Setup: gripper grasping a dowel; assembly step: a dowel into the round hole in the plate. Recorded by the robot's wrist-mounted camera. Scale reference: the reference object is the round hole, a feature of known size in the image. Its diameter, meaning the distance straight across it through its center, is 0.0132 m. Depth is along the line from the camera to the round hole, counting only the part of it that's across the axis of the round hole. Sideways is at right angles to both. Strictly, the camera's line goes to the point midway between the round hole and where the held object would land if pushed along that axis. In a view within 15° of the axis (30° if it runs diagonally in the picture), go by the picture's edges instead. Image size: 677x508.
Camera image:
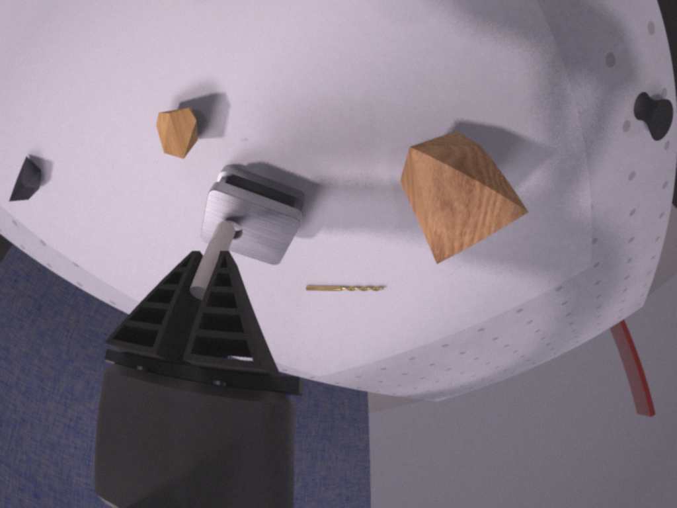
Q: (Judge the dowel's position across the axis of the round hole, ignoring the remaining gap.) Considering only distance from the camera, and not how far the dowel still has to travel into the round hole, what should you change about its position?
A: Move it farther from the camera
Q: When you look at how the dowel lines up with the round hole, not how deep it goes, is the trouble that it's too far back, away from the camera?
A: No
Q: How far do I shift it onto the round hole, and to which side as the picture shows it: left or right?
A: 2.3 mm to the right
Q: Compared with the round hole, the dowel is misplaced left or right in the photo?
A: Left
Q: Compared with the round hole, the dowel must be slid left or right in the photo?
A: Right
